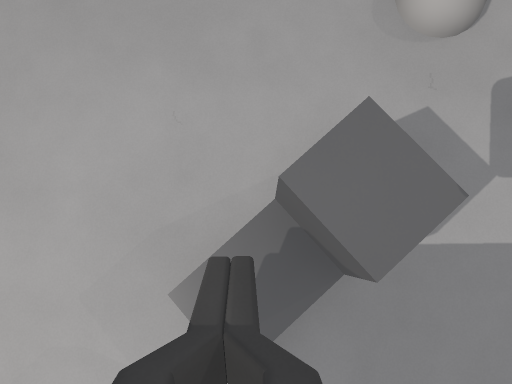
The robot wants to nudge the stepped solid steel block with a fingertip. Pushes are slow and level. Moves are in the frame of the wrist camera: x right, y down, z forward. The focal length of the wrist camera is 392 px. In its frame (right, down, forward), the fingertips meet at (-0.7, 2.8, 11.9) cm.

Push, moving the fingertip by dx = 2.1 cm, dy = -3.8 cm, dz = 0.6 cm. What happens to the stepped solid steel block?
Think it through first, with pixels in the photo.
The push goes from (232, 285) to (300, 162).
In the photo, it goes mostly up.
The center of mass is at (327, 220). Projected to the push's height, it's at (336, 215).
The push's line passes left of the center of mass.
Pushing up, left of the center of mass, turns it clockwise.
Answer: It slides, and turns clockwise by about 30° (seen from above).
